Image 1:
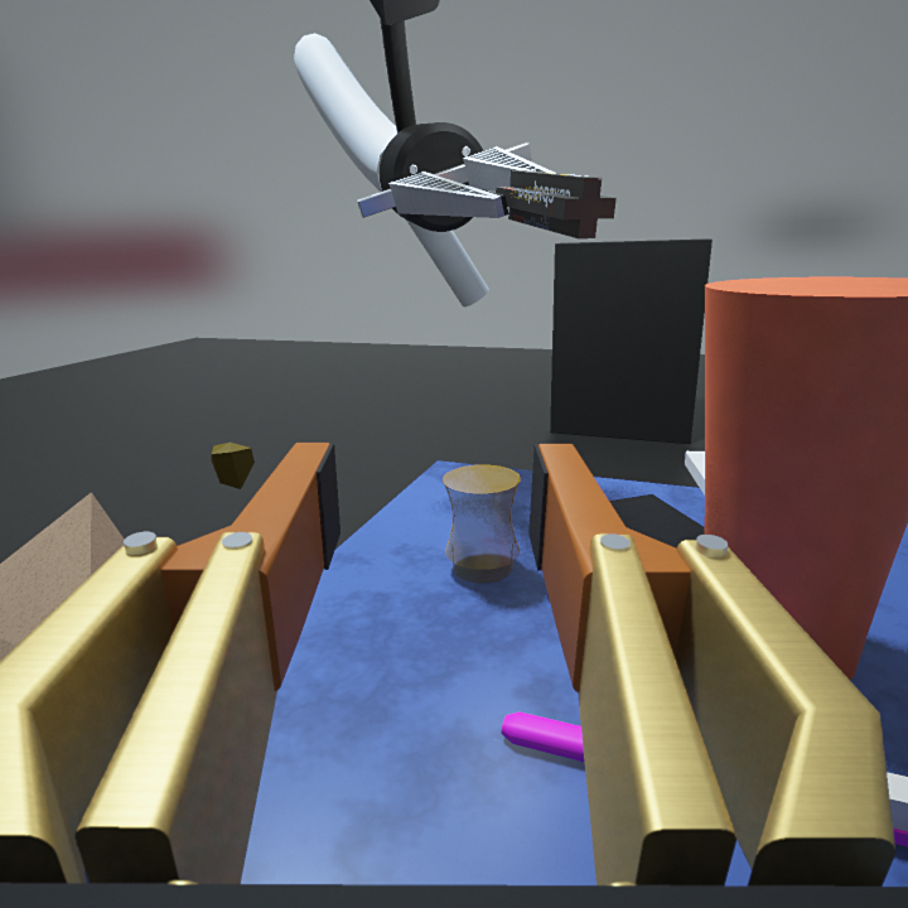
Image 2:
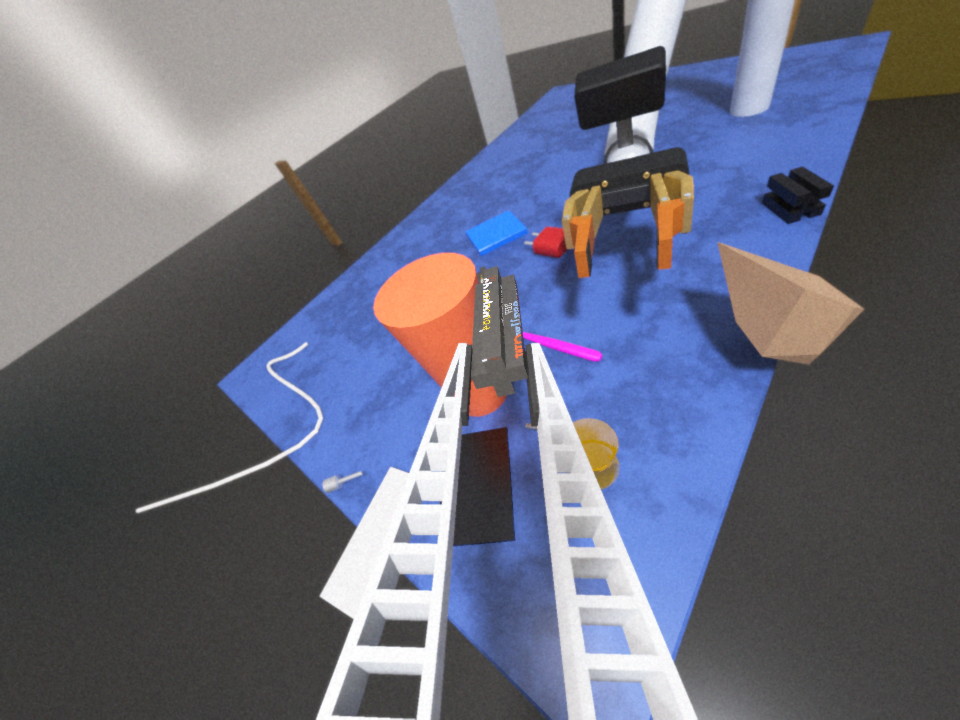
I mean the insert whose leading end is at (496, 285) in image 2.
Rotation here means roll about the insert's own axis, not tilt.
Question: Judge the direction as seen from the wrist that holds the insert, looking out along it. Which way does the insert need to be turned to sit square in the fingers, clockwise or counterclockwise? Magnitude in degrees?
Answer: clockwise, 16 degrees

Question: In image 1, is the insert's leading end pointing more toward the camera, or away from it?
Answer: toward

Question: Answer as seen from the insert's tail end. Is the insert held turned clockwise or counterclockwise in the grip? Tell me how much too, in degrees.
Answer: counterclockwise, 16 degrees
